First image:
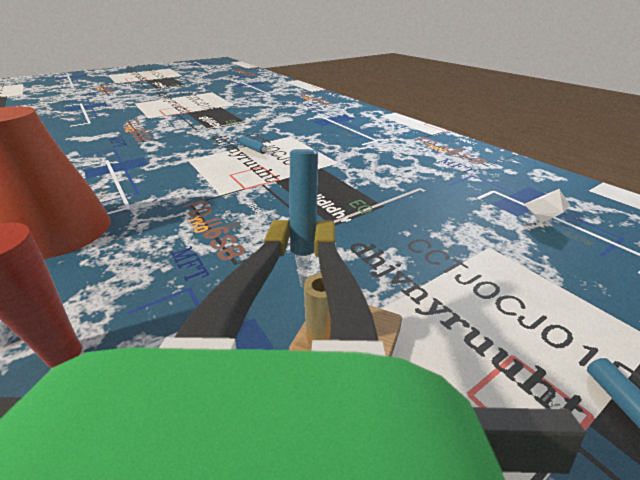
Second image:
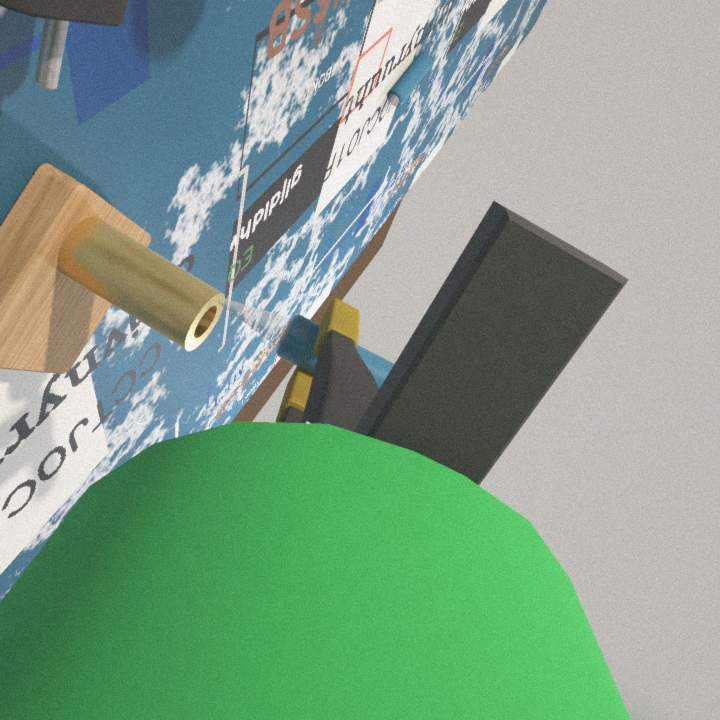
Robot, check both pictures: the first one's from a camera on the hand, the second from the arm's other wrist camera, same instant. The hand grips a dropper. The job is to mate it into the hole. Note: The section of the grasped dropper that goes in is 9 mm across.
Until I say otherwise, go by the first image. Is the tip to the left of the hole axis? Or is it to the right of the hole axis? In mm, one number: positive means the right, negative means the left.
-10.2

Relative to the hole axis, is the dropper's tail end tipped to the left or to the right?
right

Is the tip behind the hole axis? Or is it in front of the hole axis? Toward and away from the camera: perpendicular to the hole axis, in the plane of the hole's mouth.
in front

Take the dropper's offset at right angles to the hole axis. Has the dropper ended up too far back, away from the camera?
No

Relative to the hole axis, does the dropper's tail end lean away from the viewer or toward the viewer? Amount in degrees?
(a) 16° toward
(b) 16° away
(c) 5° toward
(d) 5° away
b

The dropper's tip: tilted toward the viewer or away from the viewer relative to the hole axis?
toward

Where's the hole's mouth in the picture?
[321, 284]

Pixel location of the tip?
[302, 286]

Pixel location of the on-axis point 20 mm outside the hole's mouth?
[321, 256]

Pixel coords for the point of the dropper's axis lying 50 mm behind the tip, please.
[303, 194]

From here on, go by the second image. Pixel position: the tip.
[219, 300]

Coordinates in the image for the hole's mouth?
[205, 322]

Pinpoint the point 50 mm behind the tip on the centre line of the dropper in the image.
[375, 379]

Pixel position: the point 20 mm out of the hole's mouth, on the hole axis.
[263, 357]

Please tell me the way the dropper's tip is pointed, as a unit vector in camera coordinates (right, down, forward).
[-0.87, -0.45, -0.21]

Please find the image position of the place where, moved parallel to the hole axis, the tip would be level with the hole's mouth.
[212, 295]

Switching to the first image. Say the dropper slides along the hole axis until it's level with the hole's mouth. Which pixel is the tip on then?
[302, 290]

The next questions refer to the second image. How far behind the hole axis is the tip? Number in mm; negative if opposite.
-8.0
